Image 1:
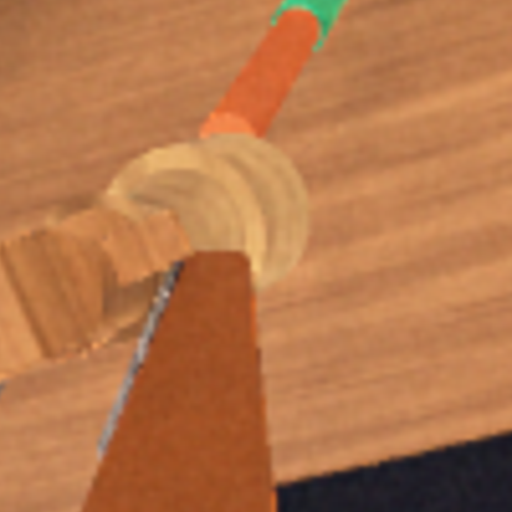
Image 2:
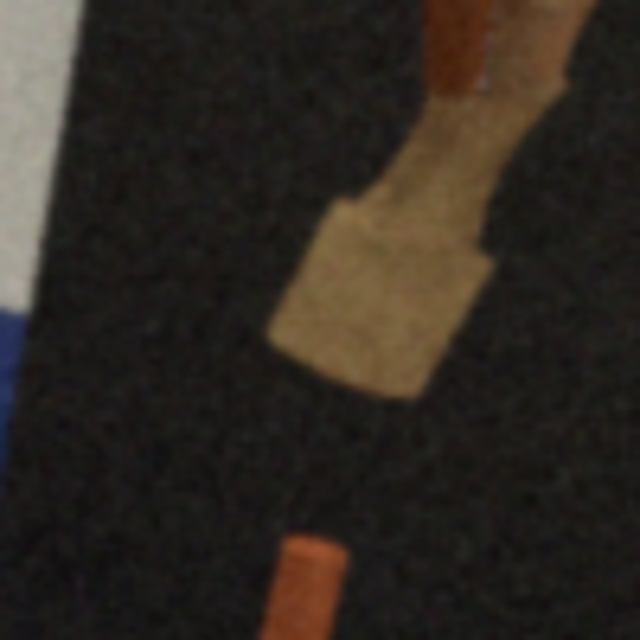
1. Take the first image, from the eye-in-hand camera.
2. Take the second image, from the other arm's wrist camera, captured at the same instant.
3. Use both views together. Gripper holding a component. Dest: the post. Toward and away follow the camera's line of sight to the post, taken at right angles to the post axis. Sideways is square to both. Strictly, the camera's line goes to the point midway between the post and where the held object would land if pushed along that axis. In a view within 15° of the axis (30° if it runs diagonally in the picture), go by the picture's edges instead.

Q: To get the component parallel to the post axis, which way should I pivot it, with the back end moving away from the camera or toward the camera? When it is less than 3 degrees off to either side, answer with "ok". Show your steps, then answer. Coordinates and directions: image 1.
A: Leading end at (232, 213)
50 mm back along its center line: (62, 286)
If it were straight, that would be at (131, 404)
The difference has a component of 59.8 px toward the camera
At about 9.64 px/mm, that's 59.8 / 9.64 = 6.2 mm
Its back end leans asin(6.2 / 50) = 7° that way, so its leading end points away from the camera
Answer: away
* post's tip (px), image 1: (228, 141)
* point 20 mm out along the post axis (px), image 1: (196, 192)
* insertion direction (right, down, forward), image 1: [-0.01, -0.32, 0.95]
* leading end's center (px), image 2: (341, 363)
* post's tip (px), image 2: (315, 549)
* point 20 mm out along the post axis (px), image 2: (349, 407)
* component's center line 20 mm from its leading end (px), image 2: (419, 219)
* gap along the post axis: 26.9 mm
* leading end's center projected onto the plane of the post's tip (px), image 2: (295, 558)
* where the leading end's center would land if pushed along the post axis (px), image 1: (270, 142)
